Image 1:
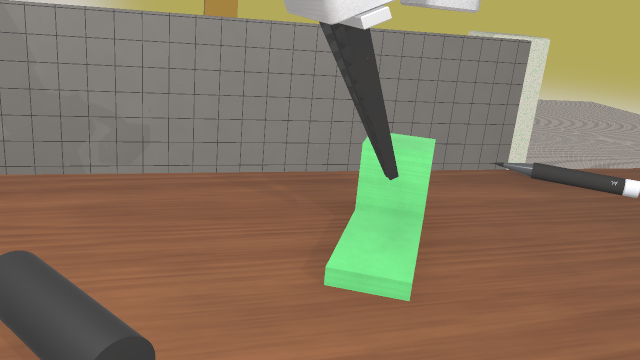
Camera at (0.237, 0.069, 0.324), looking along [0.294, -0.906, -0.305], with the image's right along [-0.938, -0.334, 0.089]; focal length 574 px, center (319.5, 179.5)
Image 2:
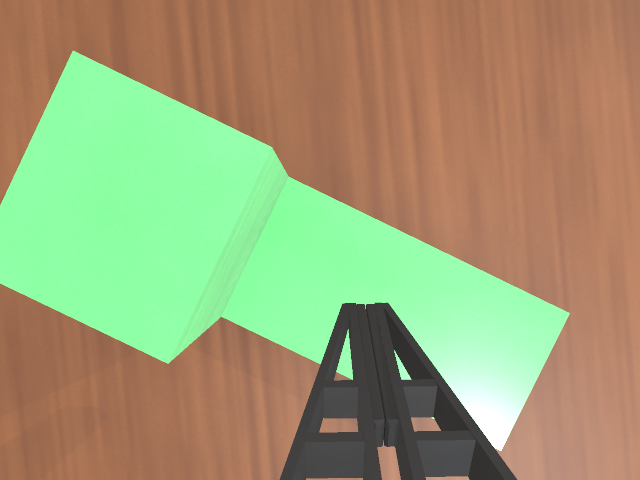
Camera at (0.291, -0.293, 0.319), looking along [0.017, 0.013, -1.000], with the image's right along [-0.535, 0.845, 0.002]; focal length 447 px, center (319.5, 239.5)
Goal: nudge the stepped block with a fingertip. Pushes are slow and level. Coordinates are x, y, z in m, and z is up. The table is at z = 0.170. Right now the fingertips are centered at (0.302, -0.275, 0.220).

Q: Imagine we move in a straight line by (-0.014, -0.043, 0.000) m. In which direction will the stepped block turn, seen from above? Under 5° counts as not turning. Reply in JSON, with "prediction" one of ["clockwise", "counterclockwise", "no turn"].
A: {"prediction": "counterclockwise"}

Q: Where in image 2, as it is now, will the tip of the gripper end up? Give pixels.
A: (237, 157)

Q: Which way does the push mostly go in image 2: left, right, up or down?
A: up

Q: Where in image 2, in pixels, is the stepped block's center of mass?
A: (245, 246)

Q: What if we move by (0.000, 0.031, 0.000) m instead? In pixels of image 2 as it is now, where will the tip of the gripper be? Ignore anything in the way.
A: (479, 386)

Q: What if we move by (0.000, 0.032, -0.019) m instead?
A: (459, 364)
